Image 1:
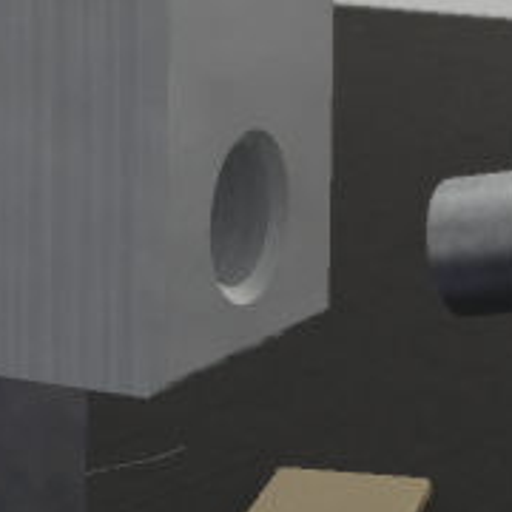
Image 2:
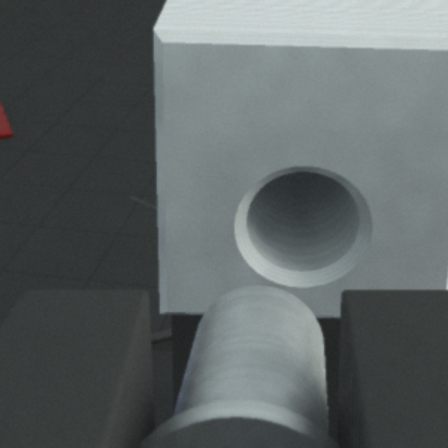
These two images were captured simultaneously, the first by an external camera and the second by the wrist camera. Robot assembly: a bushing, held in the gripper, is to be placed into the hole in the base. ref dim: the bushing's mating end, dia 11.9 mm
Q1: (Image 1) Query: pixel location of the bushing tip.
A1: (458, 248)
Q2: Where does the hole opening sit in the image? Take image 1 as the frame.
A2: (250, 216)
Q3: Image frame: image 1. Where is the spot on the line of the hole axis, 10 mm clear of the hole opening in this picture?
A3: (349, 227)
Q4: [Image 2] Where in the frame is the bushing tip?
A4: (259, 347)
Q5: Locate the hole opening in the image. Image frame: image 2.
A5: (303, 228)
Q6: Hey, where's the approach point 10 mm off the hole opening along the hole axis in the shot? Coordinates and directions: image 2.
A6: (306, 276)
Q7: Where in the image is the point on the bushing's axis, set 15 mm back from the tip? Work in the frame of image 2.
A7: (249, 436)
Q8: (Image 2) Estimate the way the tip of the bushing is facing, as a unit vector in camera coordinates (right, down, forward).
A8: [0.03, -0.15, 0.99]
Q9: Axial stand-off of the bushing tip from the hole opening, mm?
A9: 22.3 mm
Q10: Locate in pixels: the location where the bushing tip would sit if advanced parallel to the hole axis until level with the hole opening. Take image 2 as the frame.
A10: (262, 225)
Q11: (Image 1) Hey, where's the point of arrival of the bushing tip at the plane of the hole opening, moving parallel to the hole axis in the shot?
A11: (226, 222)
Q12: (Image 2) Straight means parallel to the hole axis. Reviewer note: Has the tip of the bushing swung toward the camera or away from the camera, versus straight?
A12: The tip has swung 12° away from the camera.
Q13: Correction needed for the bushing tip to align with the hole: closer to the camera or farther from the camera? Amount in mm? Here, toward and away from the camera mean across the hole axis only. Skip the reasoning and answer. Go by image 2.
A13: farther, 0.5 mm
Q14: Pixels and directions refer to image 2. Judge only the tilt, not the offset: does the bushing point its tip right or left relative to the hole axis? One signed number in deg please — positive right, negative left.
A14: +1
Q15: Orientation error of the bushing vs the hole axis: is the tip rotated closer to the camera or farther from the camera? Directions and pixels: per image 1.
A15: farther
